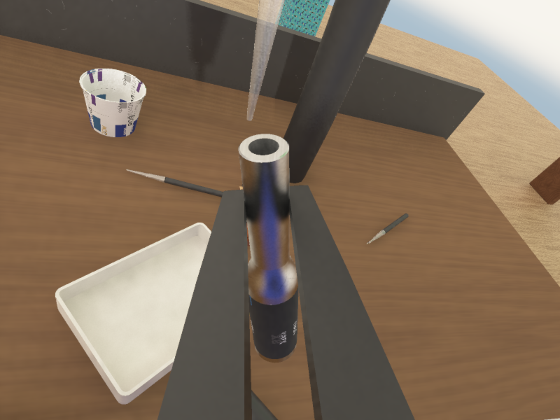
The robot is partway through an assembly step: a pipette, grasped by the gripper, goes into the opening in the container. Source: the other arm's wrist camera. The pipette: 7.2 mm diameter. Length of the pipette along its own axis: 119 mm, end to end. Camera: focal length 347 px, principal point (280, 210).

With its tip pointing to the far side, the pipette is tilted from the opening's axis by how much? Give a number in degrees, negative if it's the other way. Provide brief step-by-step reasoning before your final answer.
If it were straight, the pipette would be seen about 62° from end-on
It's seen about 59° from end-on
Its tail end leans 62 - 59 = 3° to the near side, so its tip points to the far side
=> 3

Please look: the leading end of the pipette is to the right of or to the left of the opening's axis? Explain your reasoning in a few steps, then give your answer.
Tip at (249, 119), opening at (263, 146)
Gap along the axis ≈ 7.5 mm
Pushed straight in, it lands at (251, 144)
Its miss has a component of 12.0 px left
Scale that way ≈ 3.69 px/mm
Offset = 12.0 / 3.69 = 3.3 mm
=> Left

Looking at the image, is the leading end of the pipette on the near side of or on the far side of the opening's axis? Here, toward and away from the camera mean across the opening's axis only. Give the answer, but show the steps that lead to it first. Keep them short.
Tip at (249, 119), opening at (263, 146)
Gap along the axis ≈ 7.5 mm
Pushed straight in, it lands at (251, 144)
Its miss has a component of 3.2 px to the far side
Scale that way ≈ 2.01 px/mm
Offset = 3.2 / 2.01 = 1.6 mm
=> Far side
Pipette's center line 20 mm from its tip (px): (264, 39)
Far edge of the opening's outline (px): (262, 138)
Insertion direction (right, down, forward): [0.02, 0.73, 0.68]
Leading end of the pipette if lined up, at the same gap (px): (262, 121)
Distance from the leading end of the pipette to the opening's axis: 3.6 mm
